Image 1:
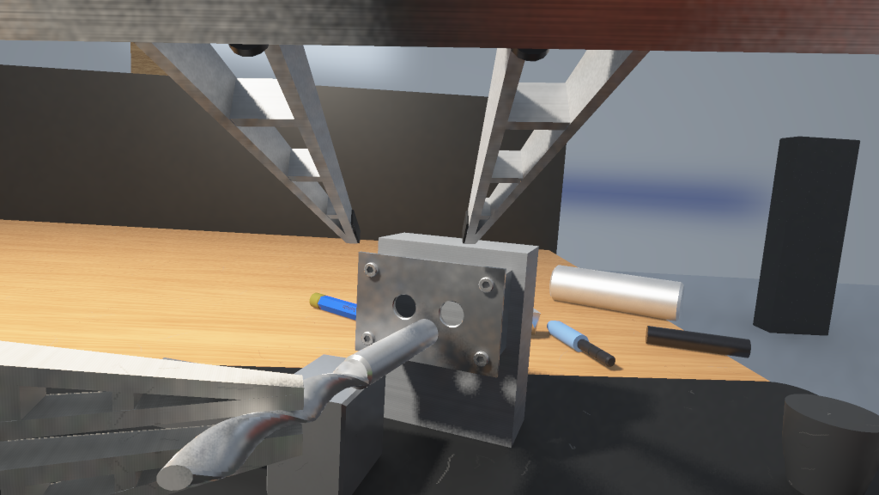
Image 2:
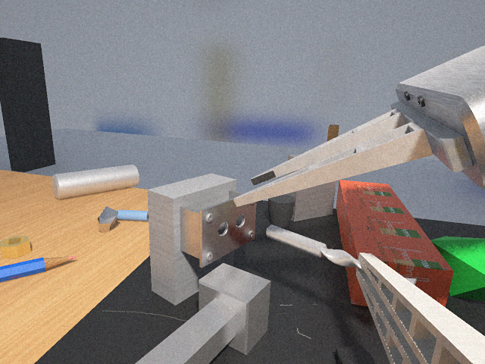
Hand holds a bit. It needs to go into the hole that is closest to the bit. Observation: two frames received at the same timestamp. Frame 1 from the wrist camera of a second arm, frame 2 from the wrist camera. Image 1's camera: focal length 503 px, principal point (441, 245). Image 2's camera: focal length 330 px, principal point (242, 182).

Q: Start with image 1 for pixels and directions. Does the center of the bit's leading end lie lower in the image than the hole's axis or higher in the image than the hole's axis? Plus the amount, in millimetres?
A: 0.0 mm

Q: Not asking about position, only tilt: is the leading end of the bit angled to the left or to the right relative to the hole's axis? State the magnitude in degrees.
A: right, 4 degrees

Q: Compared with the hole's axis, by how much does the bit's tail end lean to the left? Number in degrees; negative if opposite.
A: 4

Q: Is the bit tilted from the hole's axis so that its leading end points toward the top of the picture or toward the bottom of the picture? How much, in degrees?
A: 0 degrees

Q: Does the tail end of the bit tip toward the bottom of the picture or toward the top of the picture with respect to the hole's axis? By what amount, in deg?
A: 0 degrees

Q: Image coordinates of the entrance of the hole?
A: (451, 314)

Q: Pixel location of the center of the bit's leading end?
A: (426, 331)

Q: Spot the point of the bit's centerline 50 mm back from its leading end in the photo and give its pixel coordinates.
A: (317, 394)

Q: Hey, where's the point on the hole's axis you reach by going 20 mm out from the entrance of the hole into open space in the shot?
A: (429, 329)

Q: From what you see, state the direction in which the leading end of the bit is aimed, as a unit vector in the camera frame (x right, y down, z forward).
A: [0.40, -0.09, 0.91]

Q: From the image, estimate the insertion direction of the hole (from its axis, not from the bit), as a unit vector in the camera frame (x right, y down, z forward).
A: [0.34, -0.10, 0.93]

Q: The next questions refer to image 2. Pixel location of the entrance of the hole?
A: (240, 221)

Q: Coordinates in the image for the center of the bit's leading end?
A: (269, 230)

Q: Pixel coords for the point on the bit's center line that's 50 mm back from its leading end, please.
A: (347, 260)

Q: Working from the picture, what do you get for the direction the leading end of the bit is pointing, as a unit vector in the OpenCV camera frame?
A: [-0.74, -0.21, 0.63]

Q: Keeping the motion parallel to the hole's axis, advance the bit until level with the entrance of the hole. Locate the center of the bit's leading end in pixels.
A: (240, 220)

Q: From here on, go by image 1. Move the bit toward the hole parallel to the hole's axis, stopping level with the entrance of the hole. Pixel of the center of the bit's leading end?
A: (451, 314)
